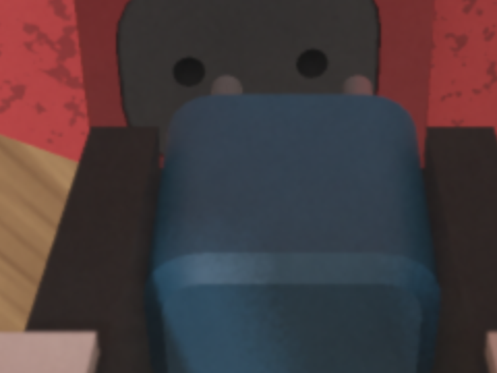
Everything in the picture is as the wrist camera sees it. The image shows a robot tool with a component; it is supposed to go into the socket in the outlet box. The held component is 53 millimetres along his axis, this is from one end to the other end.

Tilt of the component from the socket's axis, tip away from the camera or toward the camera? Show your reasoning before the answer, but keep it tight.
If it were straight, the component would be seen about 28° from end-on
It's seen about 33° from end-on
Its back end leans 33 - 28 = 5° away from the camera, so its tip points toward the camera
Final answer: toward

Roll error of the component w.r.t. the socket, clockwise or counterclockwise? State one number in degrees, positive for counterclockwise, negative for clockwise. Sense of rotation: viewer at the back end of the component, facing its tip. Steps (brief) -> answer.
Across its tip, its midline runs from x=212, y=86 to x=371, y=86
Matched to the socket, that would run from x=212, y=86 to x=371, y=86
So it's rolled about 0°
Final answer: 0

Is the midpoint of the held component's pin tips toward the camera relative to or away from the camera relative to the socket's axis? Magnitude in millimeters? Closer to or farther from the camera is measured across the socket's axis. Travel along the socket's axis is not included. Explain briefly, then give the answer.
Tip at x=291, y=86, socket at x=251, y=67
Gap along the axis ≈ 9.4 mm
Pushed straight in, it lands at x=283, y=58
Its miss has a component of 0.0 px toward the camera
Scale that way ≈ 5.89 px/mm
Offset = 0.0 / 5.89 = 0.0 mm
Final answer: 0.0 mm

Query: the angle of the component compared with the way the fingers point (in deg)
7 deg

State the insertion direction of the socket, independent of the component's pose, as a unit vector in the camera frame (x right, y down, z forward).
[-0.14, -0.54, 0.83]
